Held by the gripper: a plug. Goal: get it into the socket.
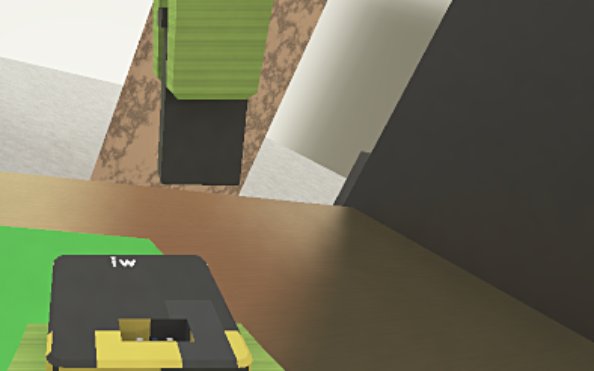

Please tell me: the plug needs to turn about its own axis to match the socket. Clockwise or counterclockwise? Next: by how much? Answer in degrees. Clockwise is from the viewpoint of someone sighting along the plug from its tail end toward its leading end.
4° counterclockwise

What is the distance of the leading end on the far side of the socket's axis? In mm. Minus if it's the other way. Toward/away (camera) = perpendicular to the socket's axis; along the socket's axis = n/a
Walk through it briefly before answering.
Leading end at [196, 179], socket at [155, 329]
Gap along the axis ≈ 21.0 mm
Pushed straight in, it lands at [185, 328]
Its miss has a component of 4.6 px to the far side
Scale that way ≈ 4.58 px/mm
Offset = 4.6 / 4.58 = 1.0 mm
Answer: 1.0

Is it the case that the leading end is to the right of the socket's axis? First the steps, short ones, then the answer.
Leading end at [196, 179], socket at [155, 329]
Gap along the axis ≈ 21.0 mm
Pushed straight in, it lands at [185, 328]
Its miss has a component of 29.7 px right
Scale that way ≈ 7.75 px/mm
Offset = 29.7 / 7.75 = 3.8 mm
Answer: yes

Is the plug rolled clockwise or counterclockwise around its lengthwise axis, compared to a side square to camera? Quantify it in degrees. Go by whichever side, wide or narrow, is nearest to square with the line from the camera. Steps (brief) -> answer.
Across its leading end, its midline runs from [158, 178] to [235, 180]
Square to the camera, that would run from [158, 176] to [236, 182]
So it's rolled about 10° counterclockwise
Answer: 10° counterclockwise

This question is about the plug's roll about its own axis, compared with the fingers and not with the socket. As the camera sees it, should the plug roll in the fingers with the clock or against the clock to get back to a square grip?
against the clock

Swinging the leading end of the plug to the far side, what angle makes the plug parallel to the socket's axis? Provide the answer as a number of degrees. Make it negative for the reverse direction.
1

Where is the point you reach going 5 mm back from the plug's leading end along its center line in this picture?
[199, 139]

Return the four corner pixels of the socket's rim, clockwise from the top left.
[118, 318], [186, 318], [194, 341], [121, 341]
